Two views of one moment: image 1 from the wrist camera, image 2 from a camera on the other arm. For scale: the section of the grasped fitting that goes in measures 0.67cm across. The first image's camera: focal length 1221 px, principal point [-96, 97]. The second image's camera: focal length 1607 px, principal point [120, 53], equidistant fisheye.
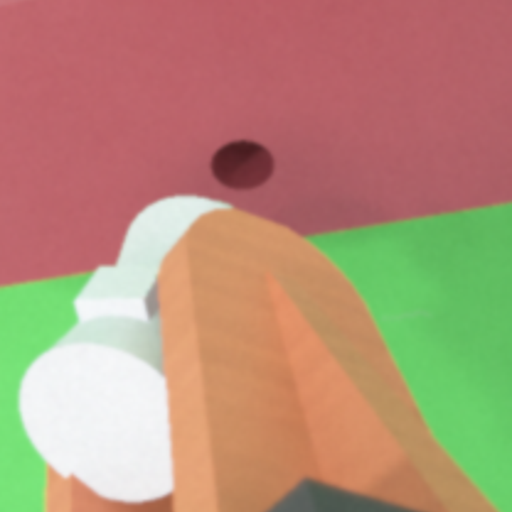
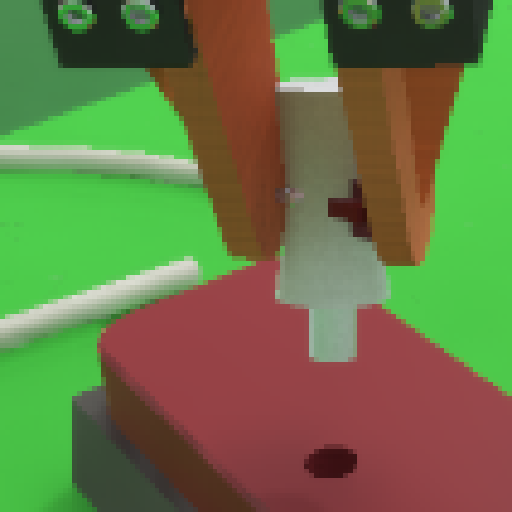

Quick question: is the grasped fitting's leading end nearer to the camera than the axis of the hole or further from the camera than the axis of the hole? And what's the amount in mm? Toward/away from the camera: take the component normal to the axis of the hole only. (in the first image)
Nearer, 2.9 mm

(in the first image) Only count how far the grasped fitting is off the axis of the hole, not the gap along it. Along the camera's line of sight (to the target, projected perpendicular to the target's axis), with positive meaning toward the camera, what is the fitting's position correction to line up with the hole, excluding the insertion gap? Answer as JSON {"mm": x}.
{"mm": -2.9}

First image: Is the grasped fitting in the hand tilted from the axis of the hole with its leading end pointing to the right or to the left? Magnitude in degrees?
Right, 15 degrees

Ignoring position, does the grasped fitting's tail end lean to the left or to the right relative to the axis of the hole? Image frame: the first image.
Left

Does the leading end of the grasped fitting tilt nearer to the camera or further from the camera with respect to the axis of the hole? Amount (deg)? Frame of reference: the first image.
Further, 11 degrees

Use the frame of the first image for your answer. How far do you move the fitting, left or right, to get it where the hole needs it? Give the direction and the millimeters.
3.1 mm right

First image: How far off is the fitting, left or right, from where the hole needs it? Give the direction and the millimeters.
3.1 mm left
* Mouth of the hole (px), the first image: [242, 165]
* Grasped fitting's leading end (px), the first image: [218, 227]
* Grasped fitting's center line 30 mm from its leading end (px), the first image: [135, 371]
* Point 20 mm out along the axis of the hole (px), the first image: [249, 270]
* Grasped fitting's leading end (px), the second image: [333, 356]
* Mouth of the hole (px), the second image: [331, 462]
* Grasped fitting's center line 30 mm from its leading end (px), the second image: [331, 145]
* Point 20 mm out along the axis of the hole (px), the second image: [319, 348]
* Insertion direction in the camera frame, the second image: [0.15, 0.91, 0.38]
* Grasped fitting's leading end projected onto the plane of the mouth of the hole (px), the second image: [342, 445]
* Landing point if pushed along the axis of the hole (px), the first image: [215, 147]

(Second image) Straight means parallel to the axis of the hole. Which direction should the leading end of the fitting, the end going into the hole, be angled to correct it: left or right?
right
